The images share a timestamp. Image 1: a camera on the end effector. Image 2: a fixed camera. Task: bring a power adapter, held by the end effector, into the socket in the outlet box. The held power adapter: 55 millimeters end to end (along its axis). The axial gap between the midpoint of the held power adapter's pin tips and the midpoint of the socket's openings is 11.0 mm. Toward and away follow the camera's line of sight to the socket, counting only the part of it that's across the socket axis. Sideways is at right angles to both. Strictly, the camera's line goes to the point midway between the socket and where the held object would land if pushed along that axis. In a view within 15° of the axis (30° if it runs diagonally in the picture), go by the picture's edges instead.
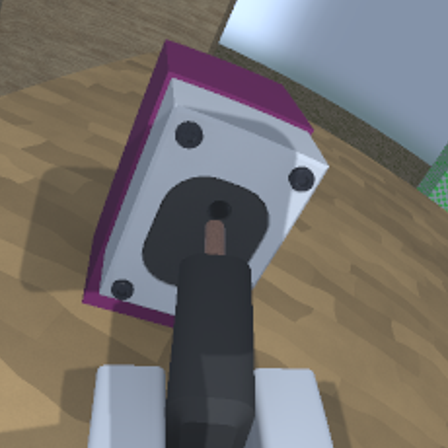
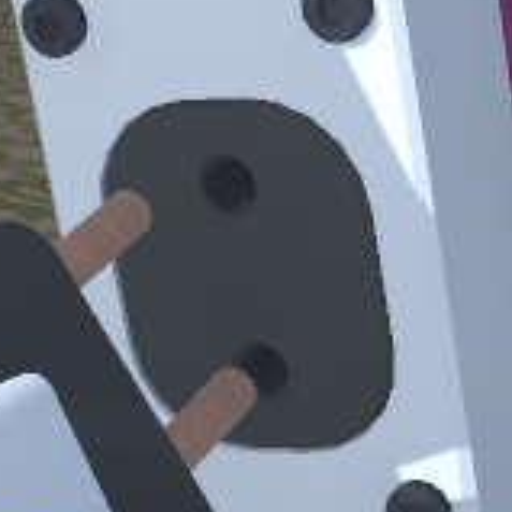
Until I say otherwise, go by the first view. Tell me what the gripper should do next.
Tilt the power adapter's tail end 6° right and 4° to the near side, pivoting on its tip. Roll it 20° clockwise, as seen from its tail end. Shift the power adapter 1 mm left and 2 mm to the far side. Then guide it straight in.

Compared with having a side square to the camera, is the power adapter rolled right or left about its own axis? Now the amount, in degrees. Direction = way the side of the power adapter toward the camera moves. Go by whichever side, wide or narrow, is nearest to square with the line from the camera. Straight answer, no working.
right, 4°
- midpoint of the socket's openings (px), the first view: (204, 239)
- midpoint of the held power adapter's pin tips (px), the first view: (211, 256)
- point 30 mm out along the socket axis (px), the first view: (213, 317)
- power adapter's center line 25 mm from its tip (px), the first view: (209, 335)
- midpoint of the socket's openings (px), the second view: (244, 280)
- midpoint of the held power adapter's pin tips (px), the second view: (186, 298)
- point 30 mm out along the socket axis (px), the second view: (86, 409)
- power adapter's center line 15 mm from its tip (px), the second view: (101, 380)
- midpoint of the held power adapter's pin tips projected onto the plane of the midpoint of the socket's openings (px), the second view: (240, 255)
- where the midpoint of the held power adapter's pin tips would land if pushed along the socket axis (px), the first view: (208, 232)

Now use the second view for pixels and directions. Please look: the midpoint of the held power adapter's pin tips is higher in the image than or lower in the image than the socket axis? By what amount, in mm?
higher, 2 mm

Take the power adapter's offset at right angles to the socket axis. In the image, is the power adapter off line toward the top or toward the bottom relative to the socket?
Toward the top
